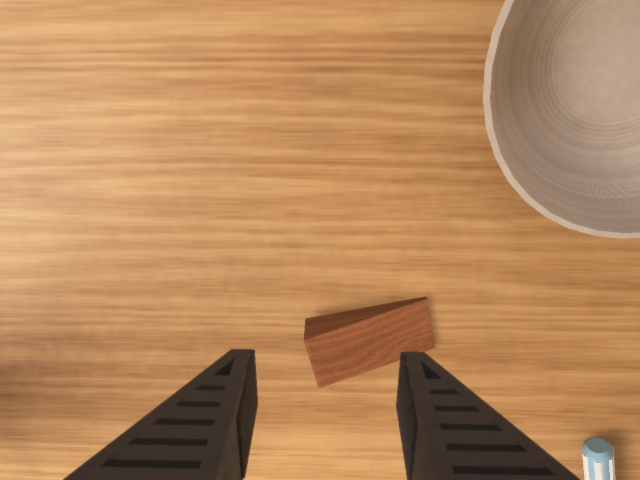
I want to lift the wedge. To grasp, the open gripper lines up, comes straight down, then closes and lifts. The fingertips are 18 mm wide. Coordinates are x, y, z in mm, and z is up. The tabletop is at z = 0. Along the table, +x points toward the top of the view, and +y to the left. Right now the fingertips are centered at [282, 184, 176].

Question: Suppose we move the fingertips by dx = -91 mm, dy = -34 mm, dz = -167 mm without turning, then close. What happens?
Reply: A finger hits the wedge on the way in.

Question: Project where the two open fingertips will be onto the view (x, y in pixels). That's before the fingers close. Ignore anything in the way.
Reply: [355, 311] and [414, 312]

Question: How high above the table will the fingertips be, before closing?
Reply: 9 mm

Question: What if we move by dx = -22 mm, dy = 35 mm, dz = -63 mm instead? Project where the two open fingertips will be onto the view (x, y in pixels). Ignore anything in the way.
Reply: [188, 311] and [282, 312]

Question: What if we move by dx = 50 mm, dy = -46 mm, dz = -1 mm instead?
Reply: [457, 192] and [627, 194]

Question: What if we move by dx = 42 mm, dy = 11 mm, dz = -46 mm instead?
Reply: [232, 163] and [352, 165]

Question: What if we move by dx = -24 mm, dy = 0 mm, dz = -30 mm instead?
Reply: [272, 372] and [383, 374]
